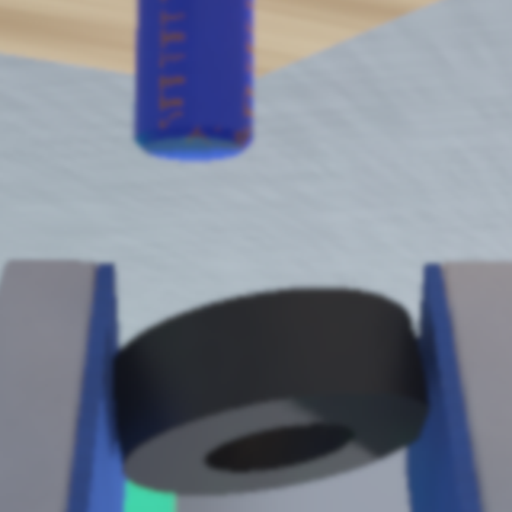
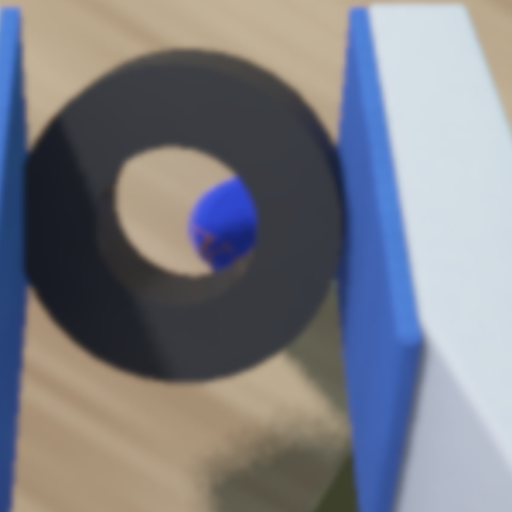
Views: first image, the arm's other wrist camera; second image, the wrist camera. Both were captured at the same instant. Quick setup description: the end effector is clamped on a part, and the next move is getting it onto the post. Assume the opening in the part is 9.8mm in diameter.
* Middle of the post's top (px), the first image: (193, 150)
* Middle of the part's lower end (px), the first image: (260, 347)
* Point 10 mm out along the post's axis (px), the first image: (192, 303)
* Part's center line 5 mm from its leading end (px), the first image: (273, 420)
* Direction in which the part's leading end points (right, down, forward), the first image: [-0.17, -0.90, 0.40]
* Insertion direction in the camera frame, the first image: [0.00, -0.99, 0.17]
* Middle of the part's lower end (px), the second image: (192, 201)
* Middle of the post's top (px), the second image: (249, 229)
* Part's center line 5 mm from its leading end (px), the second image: (180, 220)
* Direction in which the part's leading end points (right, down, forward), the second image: [0.16, -0.11, 0.98]
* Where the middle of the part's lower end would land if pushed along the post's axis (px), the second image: (188, 202)
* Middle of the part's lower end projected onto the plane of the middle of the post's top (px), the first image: (260, 157)
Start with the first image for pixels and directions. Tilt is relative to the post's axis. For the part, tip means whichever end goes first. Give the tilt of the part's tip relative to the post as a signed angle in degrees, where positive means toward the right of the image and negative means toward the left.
-10°
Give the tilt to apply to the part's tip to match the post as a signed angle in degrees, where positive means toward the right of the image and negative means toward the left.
+10°
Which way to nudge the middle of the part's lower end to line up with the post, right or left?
Left
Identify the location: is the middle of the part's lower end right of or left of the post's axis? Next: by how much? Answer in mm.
Right, 4.4 mm
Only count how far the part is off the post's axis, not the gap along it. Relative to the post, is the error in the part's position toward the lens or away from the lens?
Away from the lens
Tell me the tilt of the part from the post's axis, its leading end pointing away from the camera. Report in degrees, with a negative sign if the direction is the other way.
14
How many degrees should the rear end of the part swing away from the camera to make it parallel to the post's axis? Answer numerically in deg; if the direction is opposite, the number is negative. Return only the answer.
14
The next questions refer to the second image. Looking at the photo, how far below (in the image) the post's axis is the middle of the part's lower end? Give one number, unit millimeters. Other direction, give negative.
-2.0
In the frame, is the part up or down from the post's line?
It's up from the line in the frame.
